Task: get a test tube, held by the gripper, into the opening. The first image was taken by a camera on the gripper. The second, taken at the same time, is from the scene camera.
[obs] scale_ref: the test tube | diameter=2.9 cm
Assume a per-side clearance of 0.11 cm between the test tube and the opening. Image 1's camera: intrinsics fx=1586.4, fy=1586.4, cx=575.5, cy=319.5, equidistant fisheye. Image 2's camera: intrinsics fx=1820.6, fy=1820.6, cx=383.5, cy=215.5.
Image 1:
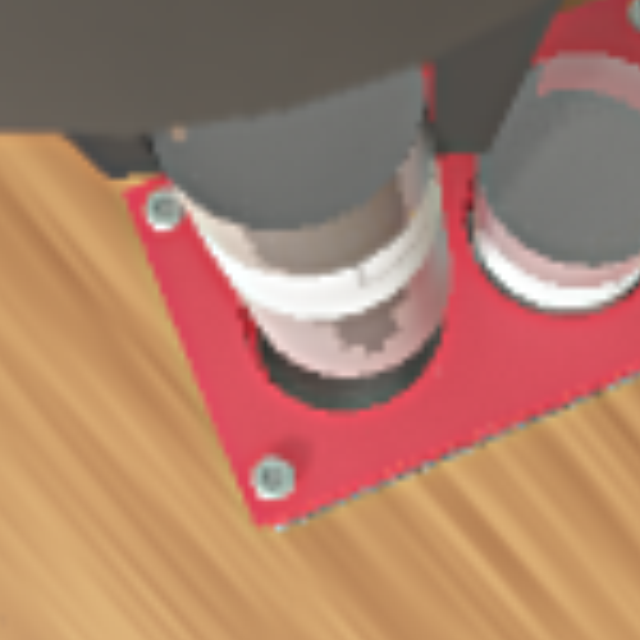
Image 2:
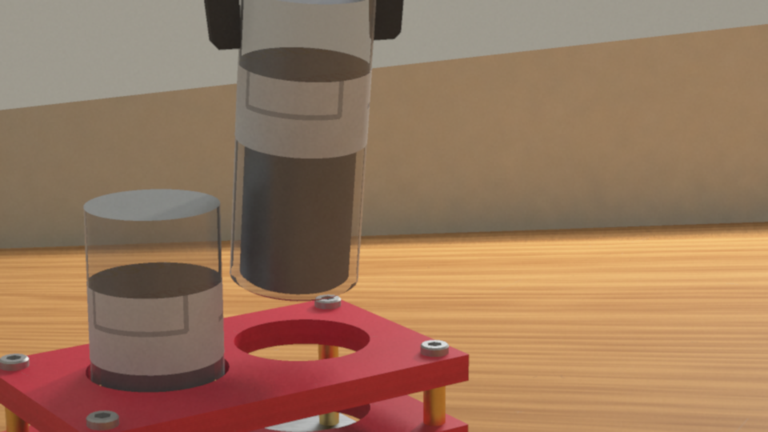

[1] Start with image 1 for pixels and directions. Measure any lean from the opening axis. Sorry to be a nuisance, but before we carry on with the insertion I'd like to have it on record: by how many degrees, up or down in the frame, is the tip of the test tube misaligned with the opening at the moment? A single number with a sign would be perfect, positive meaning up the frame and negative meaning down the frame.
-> -6°
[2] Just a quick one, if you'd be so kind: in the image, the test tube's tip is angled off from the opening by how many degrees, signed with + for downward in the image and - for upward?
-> +6°
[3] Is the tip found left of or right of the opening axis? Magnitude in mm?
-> Right, 1.9 mm
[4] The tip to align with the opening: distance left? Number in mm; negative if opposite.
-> 1.9
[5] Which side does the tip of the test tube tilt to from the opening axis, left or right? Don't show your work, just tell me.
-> Right
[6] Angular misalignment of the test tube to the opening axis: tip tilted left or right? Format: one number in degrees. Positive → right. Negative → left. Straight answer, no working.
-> 3
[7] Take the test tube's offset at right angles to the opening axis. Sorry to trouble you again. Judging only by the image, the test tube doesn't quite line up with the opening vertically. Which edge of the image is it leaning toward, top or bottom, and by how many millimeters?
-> Top, 2.2 mm
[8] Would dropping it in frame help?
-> Yes
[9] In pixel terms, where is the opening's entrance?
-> (343, 309)
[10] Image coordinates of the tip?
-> (350, 278)
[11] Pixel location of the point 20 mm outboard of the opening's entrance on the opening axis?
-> (334, 288)
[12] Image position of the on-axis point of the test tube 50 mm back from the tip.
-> (305, 154)
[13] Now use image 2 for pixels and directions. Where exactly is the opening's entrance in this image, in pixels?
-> (302, 339)
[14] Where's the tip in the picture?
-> (293, 279)
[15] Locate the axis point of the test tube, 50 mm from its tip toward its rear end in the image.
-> (305, 64)
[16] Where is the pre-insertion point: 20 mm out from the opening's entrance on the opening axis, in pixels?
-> (300, 254)
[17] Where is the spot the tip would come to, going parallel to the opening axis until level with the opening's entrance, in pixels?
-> (294, 342)
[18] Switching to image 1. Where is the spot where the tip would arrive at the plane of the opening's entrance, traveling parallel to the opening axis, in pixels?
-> (356, 295)
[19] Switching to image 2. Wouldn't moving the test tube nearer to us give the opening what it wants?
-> No
